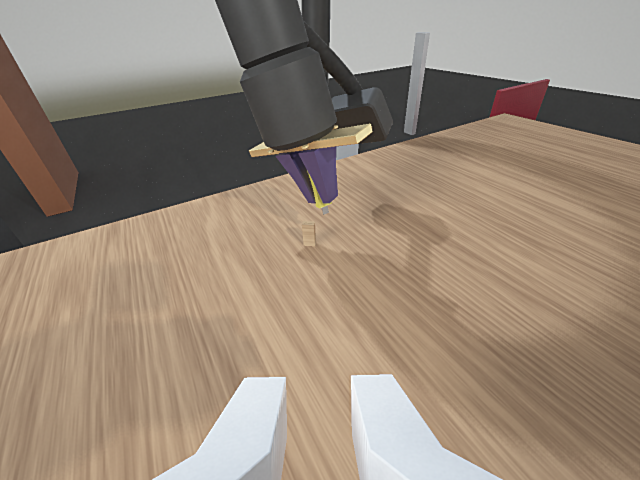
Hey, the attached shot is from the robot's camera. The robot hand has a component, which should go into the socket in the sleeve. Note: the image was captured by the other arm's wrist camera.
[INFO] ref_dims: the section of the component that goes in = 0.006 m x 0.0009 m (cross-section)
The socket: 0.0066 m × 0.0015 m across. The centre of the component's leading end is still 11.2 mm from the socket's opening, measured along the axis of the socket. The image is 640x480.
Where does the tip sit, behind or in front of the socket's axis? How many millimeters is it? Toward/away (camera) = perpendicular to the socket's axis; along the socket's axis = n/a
in front, 3.4 mm
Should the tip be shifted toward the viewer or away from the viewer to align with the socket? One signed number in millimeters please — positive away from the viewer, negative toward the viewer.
3.4
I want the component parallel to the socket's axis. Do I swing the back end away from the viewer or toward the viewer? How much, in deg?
Unclear from this view: probably between 31.0° toward and 11.0° away. I'd look again from closer, or from another side.
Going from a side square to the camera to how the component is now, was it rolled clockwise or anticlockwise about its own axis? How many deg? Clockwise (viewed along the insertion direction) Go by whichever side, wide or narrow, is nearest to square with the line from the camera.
Hard to tell from this view: somewhere between 19.0° clockwise and 43.0° anticlockwise. A closer look or another angle would help.
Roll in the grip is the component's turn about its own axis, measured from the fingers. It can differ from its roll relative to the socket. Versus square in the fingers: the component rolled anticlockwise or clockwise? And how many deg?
Hard to tell from this view: somewhere between 70.0° clockwise and 8.0° clockwise. A closer look or another angle would help.
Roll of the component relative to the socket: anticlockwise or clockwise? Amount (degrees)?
Can't tell exactly from this view: somewhere between 9.0° anticlockwise and 70.0° anticlockwise. A closer look or another angle would help.
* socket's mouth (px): (308, 223)
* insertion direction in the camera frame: [0.04, 0.80, 0.60]
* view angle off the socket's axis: 56.1°
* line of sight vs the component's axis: 69.7°
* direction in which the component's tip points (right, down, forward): [0.23, 0.88, 0.42]
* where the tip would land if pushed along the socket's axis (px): (326, 224)
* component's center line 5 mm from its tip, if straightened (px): (325, 208)
